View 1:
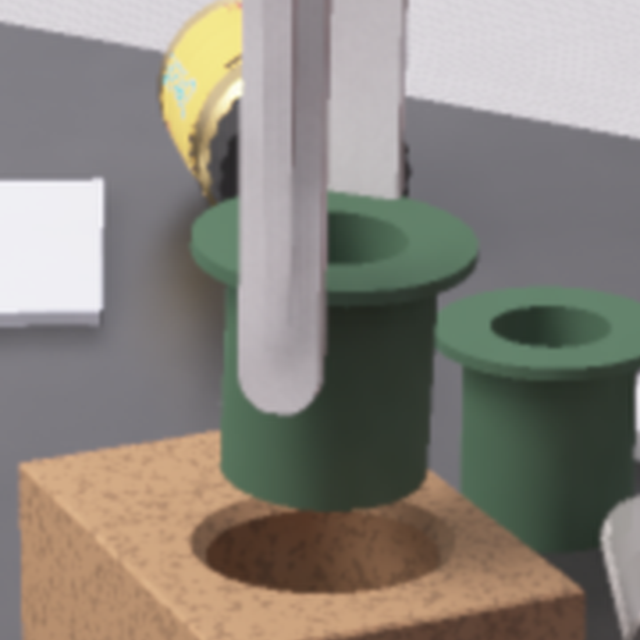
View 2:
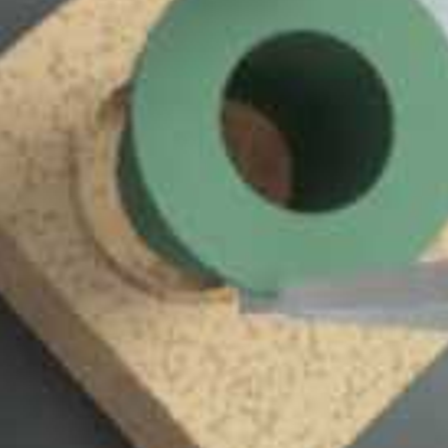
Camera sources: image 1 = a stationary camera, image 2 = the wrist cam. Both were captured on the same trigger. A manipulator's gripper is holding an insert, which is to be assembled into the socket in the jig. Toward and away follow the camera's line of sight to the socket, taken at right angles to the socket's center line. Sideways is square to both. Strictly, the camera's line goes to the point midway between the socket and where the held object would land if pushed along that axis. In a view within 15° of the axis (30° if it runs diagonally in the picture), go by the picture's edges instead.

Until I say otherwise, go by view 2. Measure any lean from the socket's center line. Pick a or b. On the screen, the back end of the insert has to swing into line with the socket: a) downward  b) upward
a
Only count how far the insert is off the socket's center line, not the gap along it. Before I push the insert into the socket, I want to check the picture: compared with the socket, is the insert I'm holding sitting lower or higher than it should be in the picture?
lower
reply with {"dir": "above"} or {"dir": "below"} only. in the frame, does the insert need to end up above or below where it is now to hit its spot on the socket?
{"dir": "above"}
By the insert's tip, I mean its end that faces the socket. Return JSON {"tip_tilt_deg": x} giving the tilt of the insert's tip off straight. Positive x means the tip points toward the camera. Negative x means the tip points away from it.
{"tip_tilt_deg": -2}
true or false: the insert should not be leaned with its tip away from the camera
true
